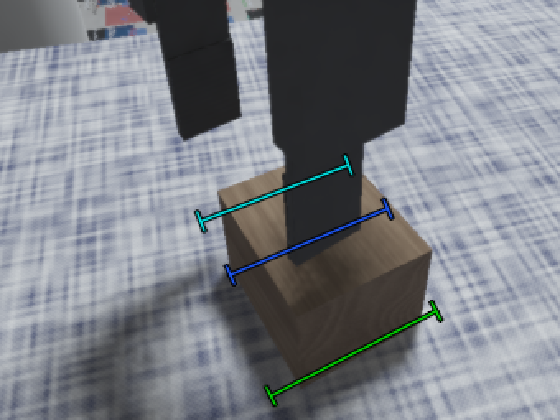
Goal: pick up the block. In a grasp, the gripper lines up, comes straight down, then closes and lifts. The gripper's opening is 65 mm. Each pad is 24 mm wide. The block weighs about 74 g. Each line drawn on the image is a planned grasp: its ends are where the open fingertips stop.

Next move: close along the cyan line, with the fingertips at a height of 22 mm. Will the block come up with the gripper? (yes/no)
yes
